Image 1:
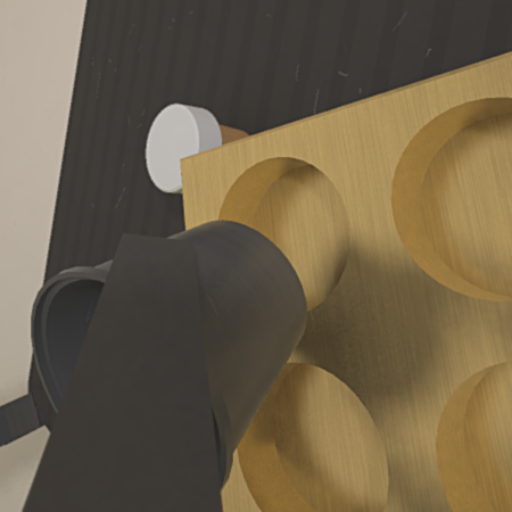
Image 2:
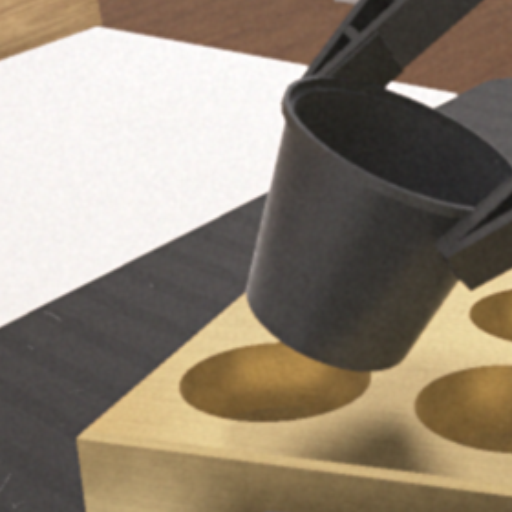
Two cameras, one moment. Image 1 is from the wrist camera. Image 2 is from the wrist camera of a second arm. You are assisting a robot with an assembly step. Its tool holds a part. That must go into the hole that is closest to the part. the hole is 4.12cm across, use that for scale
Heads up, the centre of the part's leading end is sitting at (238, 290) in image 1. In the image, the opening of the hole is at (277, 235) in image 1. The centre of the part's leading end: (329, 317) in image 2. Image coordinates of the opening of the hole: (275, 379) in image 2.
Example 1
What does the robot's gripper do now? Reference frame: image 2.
Tilt the part's rear end 22 degrees left and 11 degrees away from the camera, pivoting on its leading end. Move the part 12 mm left and 7 mm away from the camera. Then push it straight in.
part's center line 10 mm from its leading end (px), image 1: (214, 310)
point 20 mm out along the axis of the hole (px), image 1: (228, 232)
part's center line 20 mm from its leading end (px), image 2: (364, 235)
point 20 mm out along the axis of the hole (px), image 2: (270, 291)
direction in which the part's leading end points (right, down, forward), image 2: [-0.38, 0.79, 0.48]
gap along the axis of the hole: 16 mm
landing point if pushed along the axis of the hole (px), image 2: (331, 389)
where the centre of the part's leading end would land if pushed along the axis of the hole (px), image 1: (277, 288)
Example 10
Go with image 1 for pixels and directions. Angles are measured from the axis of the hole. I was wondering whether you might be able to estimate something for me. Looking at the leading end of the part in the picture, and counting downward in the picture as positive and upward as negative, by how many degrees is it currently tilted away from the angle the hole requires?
-25°
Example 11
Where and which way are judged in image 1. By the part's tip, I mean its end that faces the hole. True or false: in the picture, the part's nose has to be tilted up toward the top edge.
False
